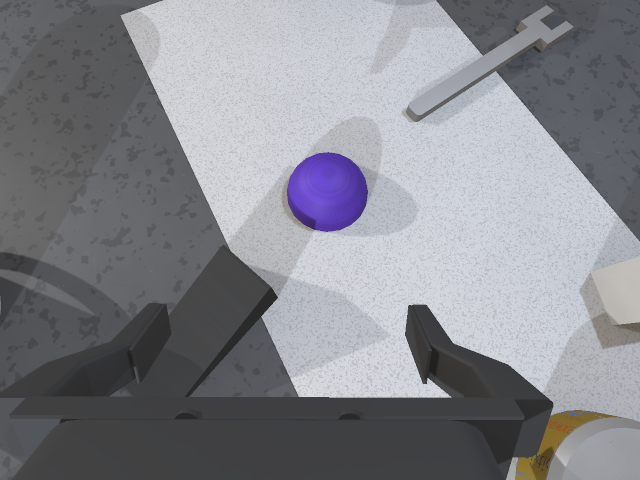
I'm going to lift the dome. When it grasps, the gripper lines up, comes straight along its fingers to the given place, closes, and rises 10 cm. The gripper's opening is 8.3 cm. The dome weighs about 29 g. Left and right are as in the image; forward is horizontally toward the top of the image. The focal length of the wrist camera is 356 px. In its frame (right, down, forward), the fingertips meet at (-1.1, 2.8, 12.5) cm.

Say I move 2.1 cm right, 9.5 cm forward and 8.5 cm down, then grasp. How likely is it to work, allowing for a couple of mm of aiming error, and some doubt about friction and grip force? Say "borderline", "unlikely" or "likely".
borderline
